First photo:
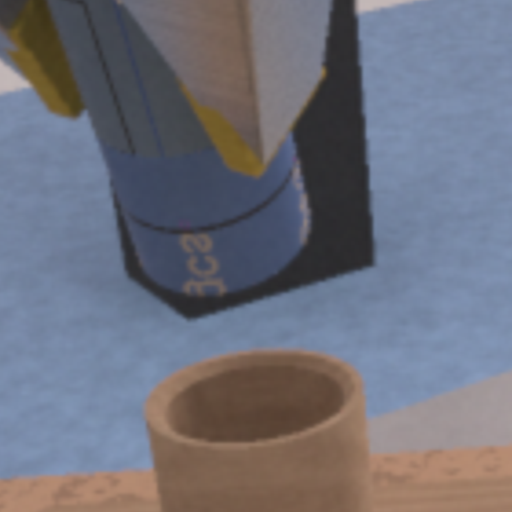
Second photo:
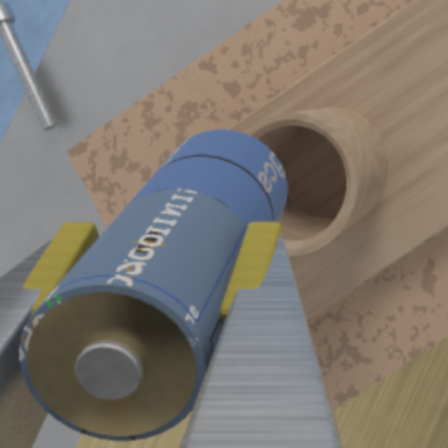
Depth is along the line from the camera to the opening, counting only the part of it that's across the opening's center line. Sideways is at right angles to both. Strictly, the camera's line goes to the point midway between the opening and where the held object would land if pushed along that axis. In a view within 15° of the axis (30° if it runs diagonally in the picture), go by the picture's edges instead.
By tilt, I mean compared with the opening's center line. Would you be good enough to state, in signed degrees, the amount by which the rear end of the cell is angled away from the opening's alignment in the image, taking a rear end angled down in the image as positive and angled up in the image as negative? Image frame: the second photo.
+21°
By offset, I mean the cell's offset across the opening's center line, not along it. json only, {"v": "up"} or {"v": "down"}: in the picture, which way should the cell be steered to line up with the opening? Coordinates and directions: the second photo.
{"v": "down"}
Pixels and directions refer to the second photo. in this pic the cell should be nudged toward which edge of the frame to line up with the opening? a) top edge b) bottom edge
b
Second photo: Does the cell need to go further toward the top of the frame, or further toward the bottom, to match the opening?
Further toward the bottom
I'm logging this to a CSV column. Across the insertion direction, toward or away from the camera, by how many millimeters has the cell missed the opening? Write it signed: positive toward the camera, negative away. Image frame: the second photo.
-3.2
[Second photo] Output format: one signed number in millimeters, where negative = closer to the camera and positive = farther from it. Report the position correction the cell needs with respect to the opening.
-3.2
